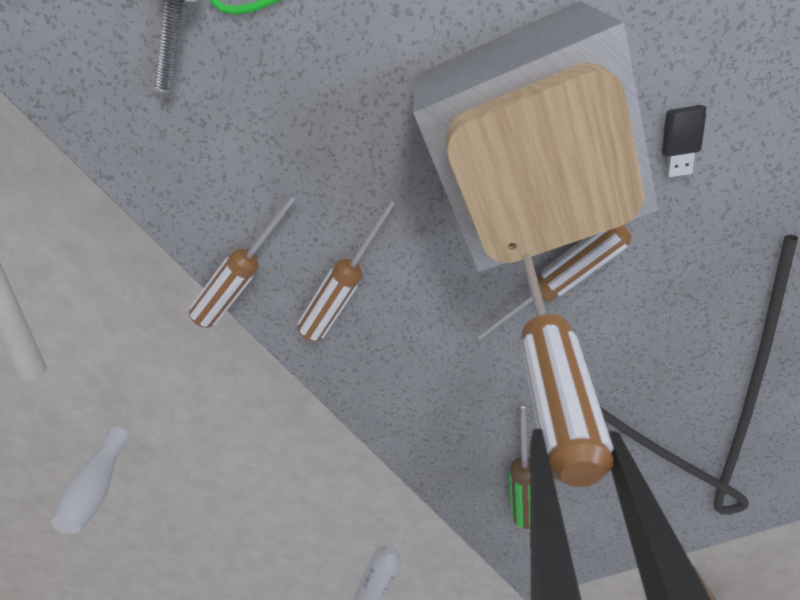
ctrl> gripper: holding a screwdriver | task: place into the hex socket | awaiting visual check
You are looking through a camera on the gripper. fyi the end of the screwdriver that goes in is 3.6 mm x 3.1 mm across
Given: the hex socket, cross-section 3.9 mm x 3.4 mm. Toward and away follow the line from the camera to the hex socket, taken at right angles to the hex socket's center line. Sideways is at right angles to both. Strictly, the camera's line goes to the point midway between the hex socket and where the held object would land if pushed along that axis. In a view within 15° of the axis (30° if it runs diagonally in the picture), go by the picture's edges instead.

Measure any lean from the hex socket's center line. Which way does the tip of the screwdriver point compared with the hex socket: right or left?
Right

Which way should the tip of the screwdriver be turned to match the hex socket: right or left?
Left

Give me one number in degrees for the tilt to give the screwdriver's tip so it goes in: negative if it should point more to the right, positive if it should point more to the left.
+2°

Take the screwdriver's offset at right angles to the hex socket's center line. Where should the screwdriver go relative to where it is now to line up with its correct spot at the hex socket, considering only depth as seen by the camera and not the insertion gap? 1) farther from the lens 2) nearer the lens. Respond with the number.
2

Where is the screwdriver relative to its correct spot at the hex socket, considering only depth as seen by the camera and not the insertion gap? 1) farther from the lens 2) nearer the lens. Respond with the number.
1

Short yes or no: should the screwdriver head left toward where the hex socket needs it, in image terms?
Yes
